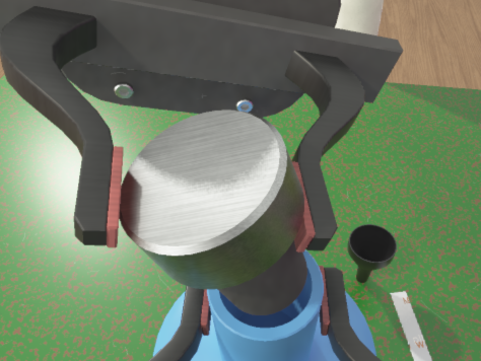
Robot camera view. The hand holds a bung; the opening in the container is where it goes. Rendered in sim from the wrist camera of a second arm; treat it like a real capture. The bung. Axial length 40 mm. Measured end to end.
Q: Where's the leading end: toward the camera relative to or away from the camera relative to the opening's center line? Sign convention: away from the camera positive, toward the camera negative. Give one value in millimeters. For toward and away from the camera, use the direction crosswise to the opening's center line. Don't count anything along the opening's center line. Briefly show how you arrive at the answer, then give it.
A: Leading end at (265,274), opening at (265,283)
Gap along the axis ≈ 3.8 mm
Pushed straight in, it lands at (265,282)
Its miss has a component of 1.0 px away from the camera
Scale that way ≈ 3.68 px/mm
Offset = 1.0 / 3.68 = 0.3 mm
Answer: 0.3
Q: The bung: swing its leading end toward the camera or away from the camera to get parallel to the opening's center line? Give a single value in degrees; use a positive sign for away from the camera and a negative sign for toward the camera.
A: -1
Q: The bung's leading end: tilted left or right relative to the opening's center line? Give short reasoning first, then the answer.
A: Leading end at (265,274)
30 mm back along its center line: (218,203)
If it were straight, that would be at (266,196)
The difference has a component of 47.7 px left
At about 5.34 px/mm, that's 47.7 / 5.34 = 8.9 mm
Its tail end leans asin(8.9 / 30) = 17° that way, so its leading end points right
Answer: right
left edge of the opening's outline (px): (218,283)
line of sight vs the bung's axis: 32 degrees
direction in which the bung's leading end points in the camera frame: [0.28, 0.58, 0.77]
